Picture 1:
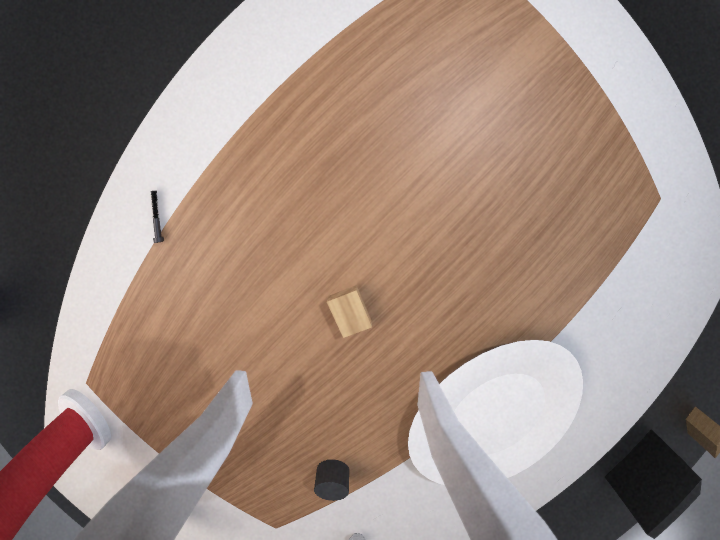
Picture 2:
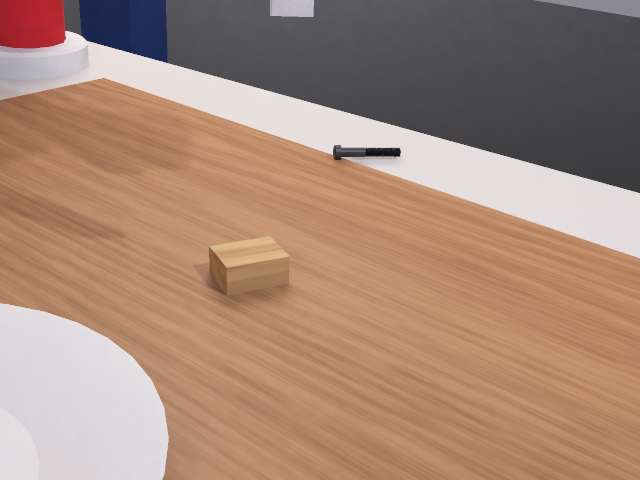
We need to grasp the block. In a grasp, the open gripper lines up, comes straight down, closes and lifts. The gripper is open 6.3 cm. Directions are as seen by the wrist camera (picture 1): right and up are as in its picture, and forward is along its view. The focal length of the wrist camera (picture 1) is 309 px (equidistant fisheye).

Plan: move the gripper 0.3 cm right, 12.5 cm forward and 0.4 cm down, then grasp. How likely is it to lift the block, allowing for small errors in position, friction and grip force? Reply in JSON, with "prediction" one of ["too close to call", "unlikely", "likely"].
{"prediction": "too close to call"}
